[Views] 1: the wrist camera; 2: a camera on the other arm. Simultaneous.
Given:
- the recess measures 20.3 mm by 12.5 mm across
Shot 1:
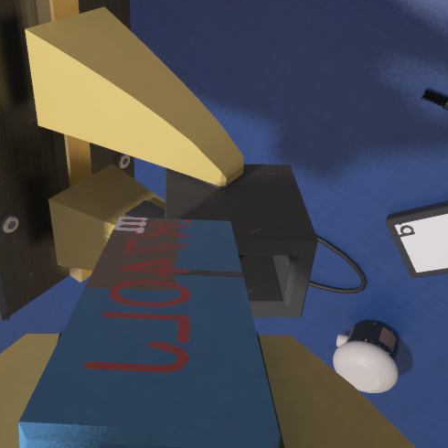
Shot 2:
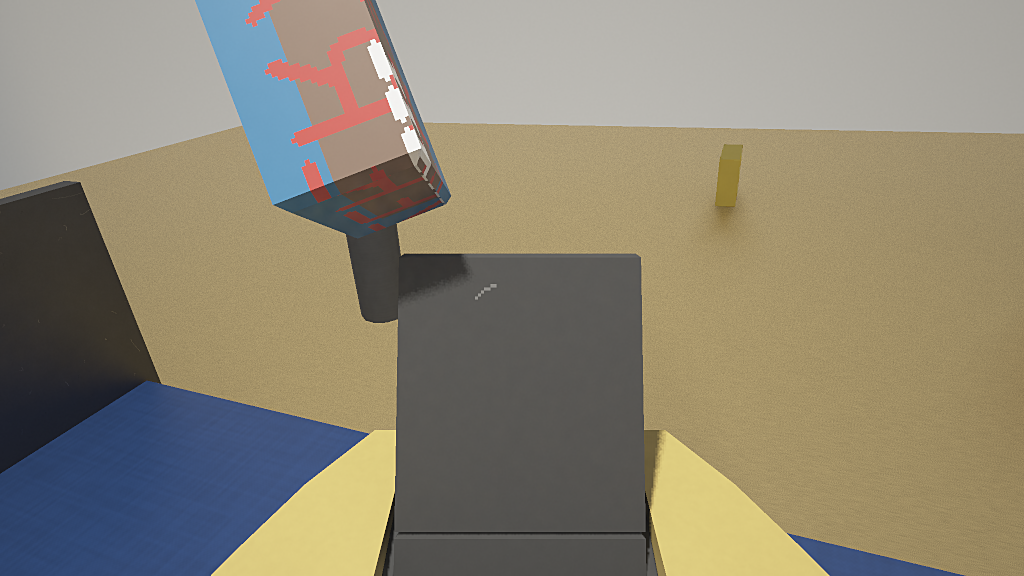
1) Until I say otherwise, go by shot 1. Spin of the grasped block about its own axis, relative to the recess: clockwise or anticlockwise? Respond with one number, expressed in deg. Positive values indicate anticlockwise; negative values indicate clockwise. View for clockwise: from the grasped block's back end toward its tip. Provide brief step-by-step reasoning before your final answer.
Across its tip, its midline runs from (124, 246) to (223, 250)
Matched to the recess, that would run from (124, 246) to (223, 250)
So it's rolled about 0°
Answer: 0
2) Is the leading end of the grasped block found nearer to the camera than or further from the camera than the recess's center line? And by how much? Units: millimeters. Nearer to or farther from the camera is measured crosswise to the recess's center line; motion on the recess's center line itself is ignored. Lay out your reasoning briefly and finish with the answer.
Shot 1: tip at (174, 248), recess at (237, 282)
Shot 2: tip at (382, 208), recess at (520, 270)
Let g be the gap along the axis, d the offset away from shot 1's camera, and s the offset to the right in shot 1
s ≈ -11.2 mm
In shot 1 it looks -7.3 mm out along the axis: 0.71 g + 0.7 d + 0.05 s = -7.3
In shot 2 it looks 5.5 mm out along the axis: 0.99 g - 0.01 d - 0.11 s = 5.5
Solving: g = 4.2 mm, d = -13.9 mm
Answer: nearer, 13.9 mm
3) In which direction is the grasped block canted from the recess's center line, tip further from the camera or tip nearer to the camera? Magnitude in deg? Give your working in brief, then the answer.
If it were straight, the grasped block would be seen about 41° from end-on
It's seen about 20° from end-on
Its back end leans 41 - 20 = 21° nearer to the camera, so its tip points further from the camera
Answer: further, 21°
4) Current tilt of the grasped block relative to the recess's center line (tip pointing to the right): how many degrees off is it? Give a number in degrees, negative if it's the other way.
1
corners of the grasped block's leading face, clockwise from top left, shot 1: (124, 220), (225, 224), (222, 276), (124, 272)
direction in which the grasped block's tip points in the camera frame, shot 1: [0.04, -0.22, 0.97]
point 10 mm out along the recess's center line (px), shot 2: (520, 181)
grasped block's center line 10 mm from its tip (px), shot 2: (342, 103)
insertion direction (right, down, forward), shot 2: [0.00, 1.00, -0.08]
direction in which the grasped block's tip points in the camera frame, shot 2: [0.36, 0.93, -0.02]
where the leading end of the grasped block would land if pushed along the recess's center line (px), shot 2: (381, 255)
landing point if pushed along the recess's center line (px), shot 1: (173, 233)
